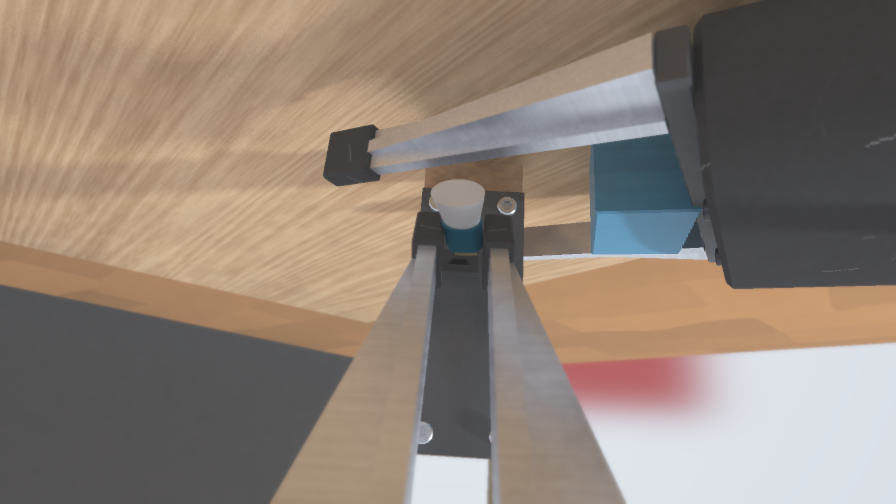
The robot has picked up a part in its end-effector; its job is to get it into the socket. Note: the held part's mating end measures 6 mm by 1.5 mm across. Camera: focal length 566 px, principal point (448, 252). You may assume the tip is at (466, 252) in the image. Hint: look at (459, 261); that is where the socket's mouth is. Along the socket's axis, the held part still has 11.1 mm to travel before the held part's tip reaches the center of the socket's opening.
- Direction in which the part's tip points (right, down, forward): [0.09, 0.38, 0.92]
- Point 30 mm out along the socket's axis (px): (460, 221)
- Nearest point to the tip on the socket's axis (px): (459, 248)
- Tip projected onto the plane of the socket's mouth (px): (465, 265)
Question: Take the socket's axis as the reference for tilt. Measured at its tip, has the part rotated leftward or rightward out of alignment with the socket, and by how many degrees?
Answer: Rightward, 4°
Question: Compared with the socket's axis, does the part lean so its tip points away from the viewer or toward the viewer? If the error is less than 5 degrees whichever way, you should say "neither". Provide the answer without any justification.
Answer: neither
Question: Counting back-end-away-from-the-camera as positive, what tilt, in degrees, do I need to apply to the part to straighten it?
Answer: -2 degrees
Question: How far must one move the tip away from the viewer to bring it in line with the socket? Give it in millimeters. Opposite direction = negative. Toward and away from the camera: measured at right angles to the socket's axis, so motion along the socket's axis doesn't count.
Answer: +1.2
